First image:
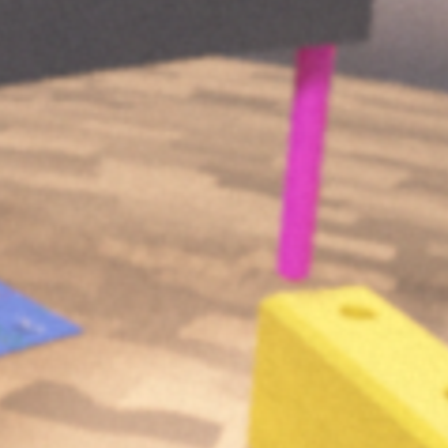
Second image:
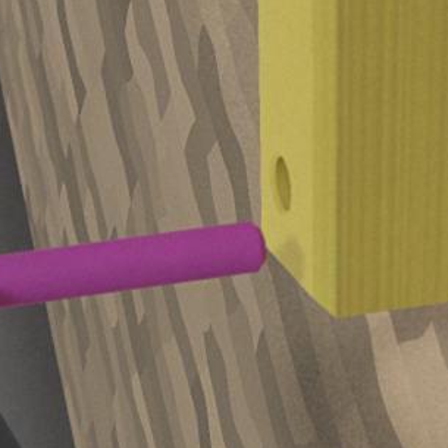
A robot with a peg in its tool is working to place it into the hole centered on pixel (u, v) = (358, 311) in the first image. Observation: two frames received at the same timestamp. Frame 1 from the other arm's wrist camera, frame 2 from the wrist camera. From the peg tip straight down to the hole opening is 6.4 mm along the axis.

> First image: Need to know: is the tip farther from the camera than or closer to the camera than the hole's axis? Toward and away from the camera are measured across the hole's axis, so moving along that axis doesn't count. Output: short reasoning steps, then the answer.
The first image: tip at (292, 277), hole at (358, 311)
The second image: tip at (260, 245), hole at (280, 183)
Let g be the gap along the axis, d the offset away from the first image's camera, and s the offset to the right in the first image
s ≈ -11.5 mm
In the first image it looks 4.2 mm out along the axis: 0.93 g + 0.37 d + 0.01 s = 4.2
In the second image it looks 6.5 mm across the axis (down is positive): 0.61 d - 0.79 s = 6.5
Solving: g = 6.3 mm, d = -4.2 mm
So: closer
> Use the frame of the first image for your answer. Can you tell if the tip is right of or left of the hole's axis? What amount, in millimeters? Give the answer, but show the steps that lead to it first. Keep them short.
Tip at (292, 277), hole at (358, 311)
Gap along the axis ≈ 6.4 mm
Pushed straight in, it lands at (289, 312)
Its miss has a component of 68.5 px left
Scale that way ≈ 5.94 px/mm
Offset = 68.5 / 5.94 = 11.5 mm
So: left, 11.5 mm
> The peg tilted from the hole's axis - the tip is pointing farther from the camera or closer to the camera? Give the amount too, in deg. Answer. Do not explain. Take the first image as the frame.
0°
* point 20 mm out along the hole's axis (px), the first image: (372, 199)
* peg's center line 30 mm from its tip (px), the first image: (310, 99)
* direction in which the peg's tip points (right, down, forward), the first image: [-0.07, 0.85, 0.53]
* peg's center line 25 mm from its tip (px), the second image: (37, 276)
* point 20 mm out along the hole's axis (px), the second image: (113, 206)
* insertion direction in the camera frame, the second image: [0.99, -0.14, 0.08]
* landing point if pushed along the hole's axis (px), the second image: (317, 237)
